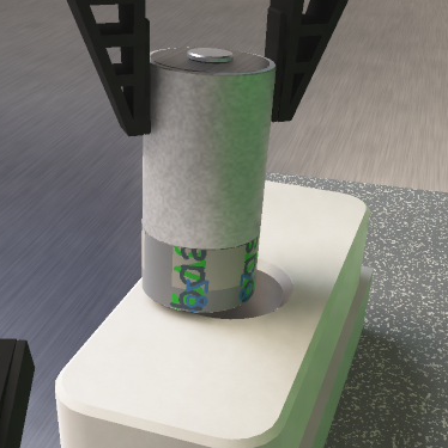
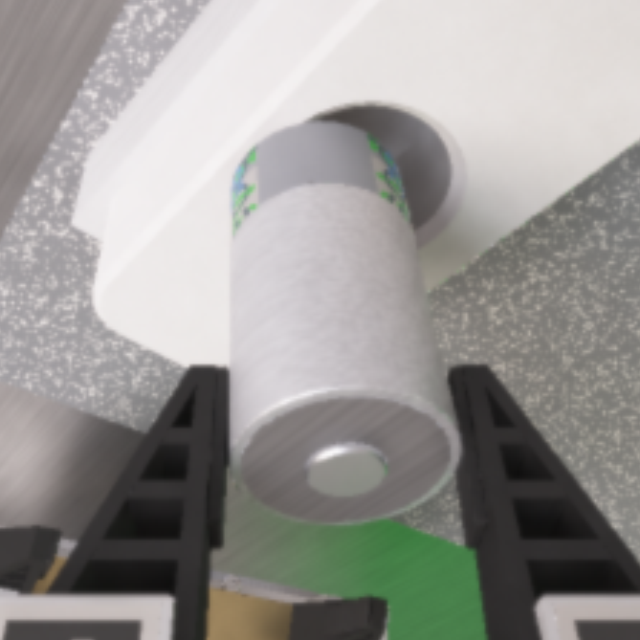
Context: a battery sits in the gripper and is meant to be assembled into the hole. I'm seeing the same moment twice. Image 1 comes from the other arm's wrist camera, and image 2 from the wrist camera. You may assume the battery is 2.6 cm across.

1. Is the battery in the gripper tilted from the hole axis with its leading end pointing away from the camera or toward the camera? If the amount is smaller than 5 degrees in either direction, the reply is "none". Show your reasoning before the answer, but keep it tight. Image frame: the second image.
Leading end at (315, 196)
50 mm back along its center line: (345, 465)
If it were straight, that would be at (325, 477)
The difference has a component of 10.5 px toward the camera
At about 4.84 px/mm, that's 10.5 / 4.84 = 2.2 mm
Its tail end leans asin(2.2 / 50) = 3° that way, so its leading end points away from the camera
Final answer: none
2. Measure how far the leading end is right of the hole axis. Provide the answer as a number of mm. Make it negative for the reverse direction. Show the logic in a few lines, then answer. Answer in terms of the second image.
Leading end at (315, 196), hole at (364, 190)
Gap along the axis ≈ 0.9 mm
Pushed straight in, it lands at (315, 192)
Its miss has a component of 49.6 px left
Scale that way ≈ 6.6 px/mm
Offset = 49.6 / 6.6 = 7.5 mm
Final answer: -7.5
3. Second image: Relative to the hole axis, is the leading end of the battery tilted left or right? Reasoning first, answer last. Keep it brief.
Leading end at (315, 196)
50 mm back along its center line: (345, 465)
If it were straight, that would be at (325, 477)
The difference has a component of 21.0 px right
At about 8.9 px/mm, that's 21.0 / 8.9 = 2.4 mm
Its tail end leans asin(2.4 / 50) = 3° that way, so its leading end points left
Final answer: left
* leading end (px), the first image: (198, 286)
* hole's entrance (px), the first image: (227, 283)
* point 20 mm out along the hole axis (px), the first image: (231, 204)
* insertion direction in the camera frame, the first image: [-0.04, 0.82, 0.57]
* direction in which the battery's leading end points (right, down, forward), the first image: [-0.06, 0.85, 0.52]
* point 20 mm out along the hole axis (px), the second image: (373, 283)
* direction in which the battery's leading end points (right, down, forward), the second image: [-0.04, -0.74, 0.67]
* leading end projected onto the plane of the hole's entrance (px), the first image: (198, 289)
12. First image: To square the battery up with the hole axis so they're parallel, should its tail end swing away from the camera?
no
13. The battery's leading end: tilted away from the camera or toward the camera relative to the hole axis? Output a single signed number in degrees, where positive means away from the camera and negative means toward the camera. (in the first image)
-3
